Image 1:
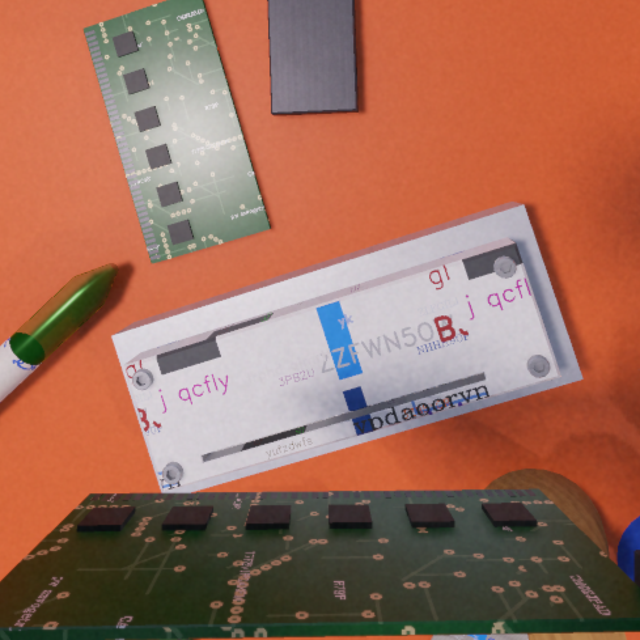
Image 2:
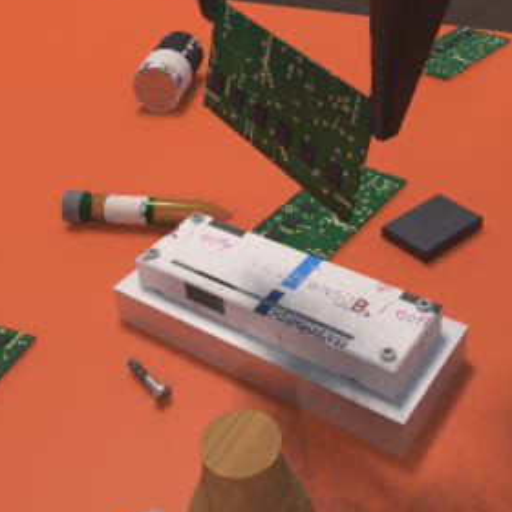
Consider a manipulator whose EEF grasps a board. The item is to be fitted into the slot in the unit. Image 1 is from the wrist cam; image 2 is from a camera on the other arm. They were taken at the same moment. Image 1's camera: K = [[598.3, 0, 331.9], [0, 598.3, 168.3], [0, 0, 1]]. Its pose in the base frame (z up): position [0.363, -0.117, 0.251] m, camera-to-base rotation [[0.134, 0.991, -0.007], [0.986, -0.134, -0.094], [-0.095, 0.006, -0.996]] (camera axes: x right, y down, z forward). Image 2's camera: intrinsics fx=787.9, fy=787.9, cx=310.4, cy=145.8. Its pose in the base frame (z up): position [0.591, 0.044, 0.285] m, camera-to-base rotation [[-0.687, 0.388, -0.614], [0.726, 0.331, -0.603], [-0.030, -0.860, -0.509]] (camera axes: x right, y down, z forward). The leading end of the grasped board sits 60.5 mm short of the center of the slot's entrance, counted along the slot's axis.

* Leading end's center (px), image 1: [316, 495]
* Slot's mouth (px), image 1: [340, 418]
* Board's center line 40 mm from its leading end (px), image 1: [316, 607]
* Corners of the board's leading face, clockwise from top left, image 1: [101, 492], [528, 488], [528, 497], [100, 501]
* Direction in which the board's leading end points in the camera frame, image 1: [-0.02, 0.17, 0.99]
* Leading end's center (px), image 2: [269, 158]
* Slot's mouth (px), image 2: [256, 296]
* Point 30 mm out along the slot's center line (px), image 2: [251, 236]
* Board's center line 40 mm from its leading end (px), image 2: [287, 60]
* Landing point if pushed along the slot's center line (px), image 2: [277, 285]
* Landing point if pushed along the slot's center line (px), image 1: [341, 383]
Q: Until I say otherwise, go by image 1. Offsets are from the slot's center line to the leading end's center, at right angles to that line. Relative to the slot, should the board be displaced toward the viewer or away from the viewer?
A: Away from the viewer
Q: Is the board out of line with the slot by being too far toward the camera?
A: Yes
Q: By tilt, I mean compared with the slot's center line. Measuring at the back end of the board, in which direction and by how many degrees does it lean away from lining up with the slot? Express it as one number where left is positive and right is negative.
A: -5°
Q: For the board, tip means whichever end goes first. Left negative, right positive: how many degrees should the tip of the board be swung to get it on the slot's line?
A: 5°
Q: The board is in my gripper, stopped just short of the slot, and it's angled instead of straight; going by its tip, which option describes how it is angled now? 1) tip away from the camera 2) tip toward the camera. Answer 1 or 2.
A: 1
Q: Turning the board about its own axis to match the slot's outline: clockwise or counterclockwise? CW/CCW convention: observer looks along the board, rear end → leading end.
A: Counterclockwise
